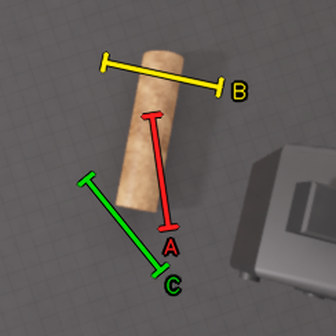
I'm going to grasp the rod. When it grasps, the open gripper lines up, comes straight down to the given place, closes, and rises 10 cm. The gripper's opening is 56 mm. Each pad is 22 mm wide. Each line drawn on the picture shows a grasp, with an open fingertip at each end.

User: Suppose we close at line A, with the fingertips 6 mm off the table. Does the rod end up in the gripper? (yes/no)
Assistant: no
